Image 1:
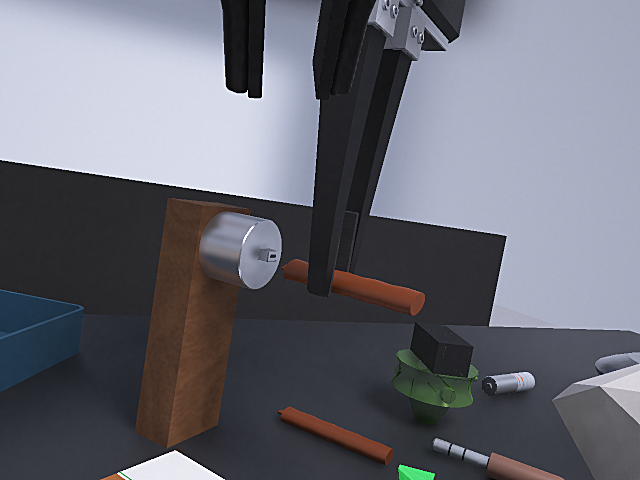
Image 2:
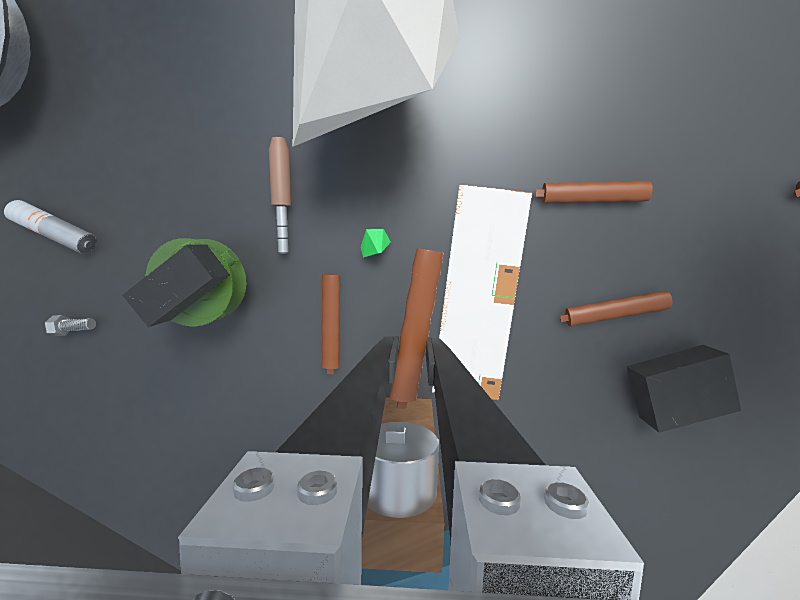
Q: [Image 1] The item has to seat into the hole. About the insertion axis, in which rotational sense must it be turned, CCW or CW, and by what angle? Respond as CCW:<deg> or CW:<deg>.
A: CW:25.1
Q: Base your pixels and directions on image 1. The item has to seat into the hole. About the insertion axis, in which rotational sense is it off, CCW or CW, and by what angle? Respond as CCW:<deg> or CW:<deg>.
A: CCW:25.1
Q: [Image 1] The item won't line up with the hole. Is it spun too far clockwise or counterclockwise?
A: It's spun 25.1° too far counterclockwise.
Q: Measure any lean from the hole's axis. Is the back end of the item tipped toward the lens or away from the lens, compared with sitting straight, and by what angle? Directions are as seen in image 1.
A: Toward the lens, 8.3°
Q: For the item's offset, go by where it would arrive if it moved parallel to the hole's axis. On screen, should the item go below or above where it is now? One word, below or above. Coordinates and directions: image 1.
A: above
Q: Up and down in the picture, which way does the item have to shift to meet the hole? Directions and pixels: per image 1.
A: Up
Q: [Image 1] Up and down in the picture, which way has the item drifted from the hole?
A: Down
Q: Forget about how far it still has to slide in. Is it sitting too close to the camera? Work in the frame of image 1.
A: Yes
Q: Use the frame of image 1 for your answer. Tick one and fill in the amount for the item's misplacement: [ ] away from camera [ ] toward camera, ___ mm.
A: Toward camera, 1.5 mm
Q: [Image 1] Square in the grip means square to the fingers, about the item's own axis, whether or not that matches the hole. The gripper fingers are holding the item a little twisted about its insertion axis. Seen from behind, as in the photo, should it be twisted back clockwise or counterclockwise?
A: Clockwise
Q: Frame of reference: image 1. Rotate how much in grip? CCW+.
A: -25.1°
